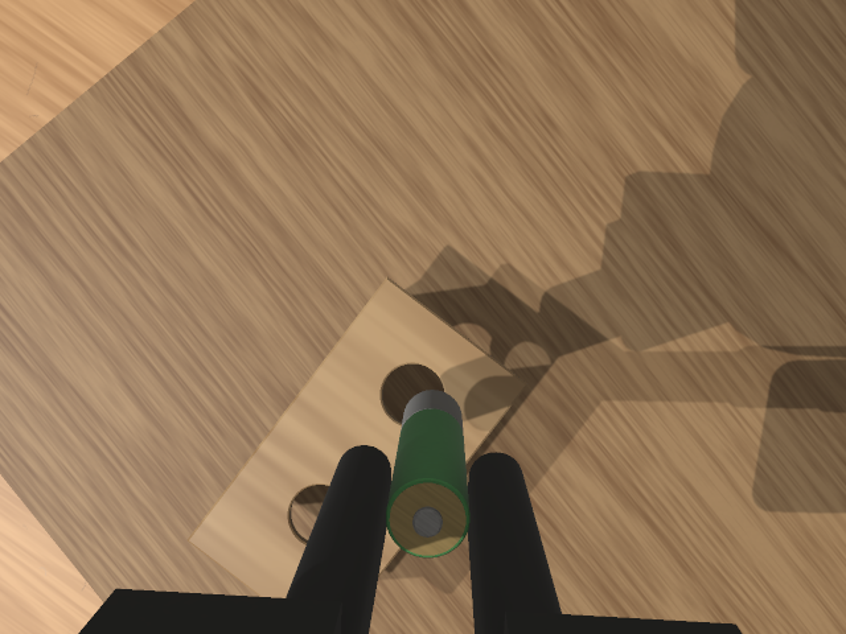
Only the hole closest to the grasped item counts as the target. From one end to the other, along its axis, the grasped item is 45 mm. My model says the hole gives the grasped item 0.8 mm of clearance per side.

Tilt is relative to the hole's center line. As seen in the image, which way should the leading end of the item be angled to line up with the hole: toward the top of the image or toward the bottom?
bottom

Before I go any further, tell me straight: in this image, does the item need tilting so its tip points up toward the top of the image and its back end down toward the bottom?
No

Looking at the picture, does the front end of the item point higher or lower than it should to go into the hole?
higher

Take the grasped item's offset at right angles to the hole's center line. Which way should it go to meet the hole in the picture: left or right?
Left

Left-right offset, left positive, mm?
-3.9 mm

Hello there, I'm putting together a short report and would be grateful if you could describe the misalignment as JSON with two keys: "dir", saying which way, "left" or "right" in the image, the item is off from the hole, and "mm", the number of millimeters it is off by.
{"dir": "right", "mm": 3.9}

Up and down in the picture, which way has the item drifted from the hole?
Down
